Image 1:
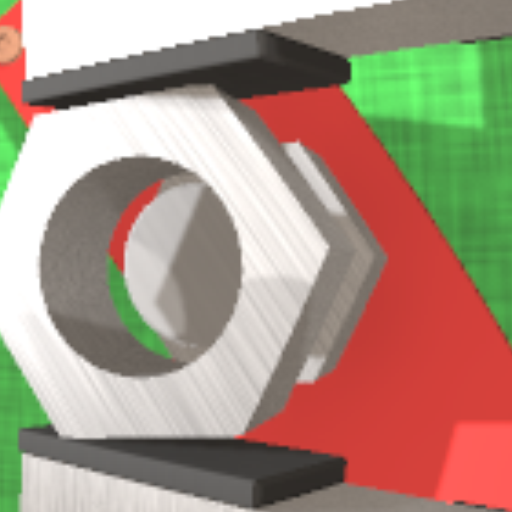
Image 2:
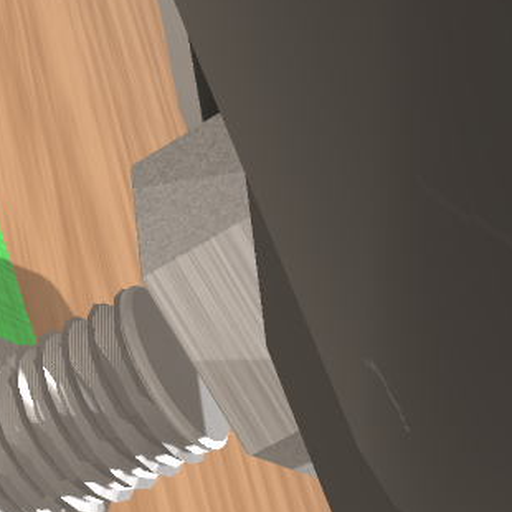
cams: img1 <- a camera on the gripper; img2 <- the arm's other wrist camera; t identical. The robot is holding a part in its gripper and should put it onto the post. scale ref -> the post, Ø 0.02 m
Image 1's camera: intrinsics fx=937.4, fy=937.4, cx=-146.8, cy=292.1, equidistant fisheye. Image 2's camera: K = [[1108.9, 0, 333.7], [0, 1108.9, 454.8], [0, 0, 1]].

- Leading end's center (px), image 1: (192,267)
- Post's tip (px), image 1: (197,264)
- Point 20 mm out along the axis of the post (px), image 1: (134,262)
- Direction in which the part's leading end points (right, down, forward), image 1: [0.63, -0.02, 0.78]
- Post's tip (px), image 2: (182,364)
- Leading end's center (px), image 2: (225,329)
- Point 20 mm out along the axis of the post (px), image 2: (349,273)
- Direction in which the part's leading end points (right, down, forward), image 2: [-0.87, 0.44, 0.23]
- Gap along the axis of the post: 6.2 mm
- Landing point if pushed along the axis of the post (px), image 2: (175,357)
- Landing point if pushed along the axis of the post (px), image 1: (208,268)

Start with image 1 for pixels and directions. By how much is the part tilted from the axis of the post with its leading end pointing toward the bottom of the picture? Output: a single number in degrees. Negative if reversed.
0
